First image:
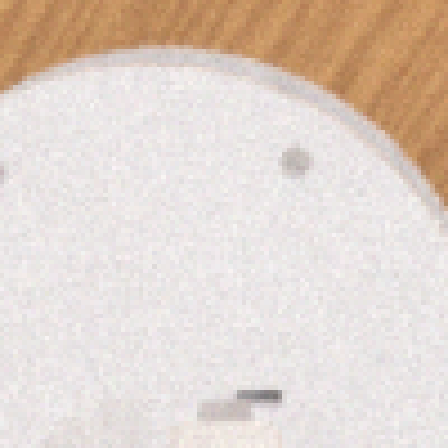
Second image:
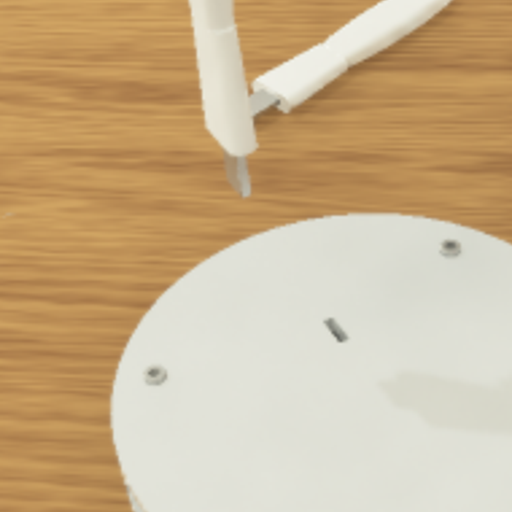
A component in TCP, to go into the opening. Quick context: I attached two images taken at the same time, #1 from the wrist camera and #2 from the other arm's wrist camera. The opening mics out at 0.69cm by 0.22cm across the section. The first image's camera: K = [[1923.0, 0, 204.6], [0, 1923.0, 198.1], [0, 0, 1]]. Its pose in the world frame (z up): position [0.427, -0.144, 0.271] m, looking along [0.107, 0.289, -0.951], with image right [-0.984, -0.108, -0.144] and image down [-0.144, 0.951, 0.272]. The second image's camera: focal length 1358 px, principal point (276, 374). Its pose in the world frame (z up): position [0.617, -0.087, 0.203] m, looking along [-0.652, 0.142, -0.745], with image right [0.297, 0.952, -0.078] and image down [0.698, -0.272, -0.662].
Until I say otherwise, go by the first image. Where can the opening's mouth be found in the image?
(259, 397)
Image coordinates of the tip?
(225, 406)
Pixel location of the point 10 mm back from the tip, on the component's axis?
(224, 439)
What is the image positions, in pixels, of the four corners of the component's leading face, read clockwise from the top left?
(198, 399), (251, 398), (252, 412), (199, 413)
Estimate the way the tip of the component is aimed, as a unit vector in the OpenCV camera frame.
[0.02, -0.29, 0.96]
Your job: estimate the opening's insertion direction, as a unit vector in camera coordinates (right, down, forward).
[0.14, -0.27, 0.95]
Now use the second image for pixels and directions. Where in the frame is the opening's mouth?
(336, 330)
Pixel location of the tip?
(239, 187)
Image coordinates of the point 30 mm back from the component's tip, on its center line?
(213, 23)
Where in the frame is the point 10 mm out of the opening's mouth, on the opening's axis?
(333, 293)
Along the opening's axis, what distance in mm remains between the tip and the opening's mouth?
41.6 mm
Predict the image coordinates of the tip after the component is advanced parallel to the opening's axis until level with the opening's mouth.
(261, 355)
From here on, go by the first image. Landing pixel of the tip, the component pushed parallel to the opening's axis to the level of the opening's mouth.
(264, 296)
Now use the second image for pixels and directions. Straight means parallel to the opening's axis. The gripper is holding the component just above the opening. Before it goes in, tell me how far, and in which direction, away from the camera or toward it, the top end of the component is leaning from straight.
7 degrees, away from the camera
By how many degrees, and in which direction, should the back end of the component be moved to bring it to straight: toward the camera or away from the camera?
7°, toward the camera
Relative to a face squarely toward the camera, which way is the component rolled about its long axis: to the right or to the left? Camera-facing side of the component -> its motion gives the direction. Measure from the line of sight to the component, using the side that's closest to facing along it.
Right
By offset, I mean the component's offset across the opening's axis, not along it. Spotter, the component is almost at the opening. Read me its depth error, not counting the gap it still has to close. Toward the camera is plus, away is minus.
+4.7 mm
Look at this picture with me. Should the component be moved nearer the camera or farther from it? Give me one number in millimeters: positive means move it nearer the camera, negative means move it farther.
-4.7 mm
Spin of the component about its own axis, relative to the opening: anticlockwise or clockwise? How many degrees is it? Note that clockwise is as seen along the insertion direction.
Clockwise, 2°
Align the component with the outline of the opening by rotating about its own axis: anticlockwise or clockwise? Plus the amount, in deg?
Anticlockwise, 2°
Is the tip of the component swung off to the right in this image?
Yes.
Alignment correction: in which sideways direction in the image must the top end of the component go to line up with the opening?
Right
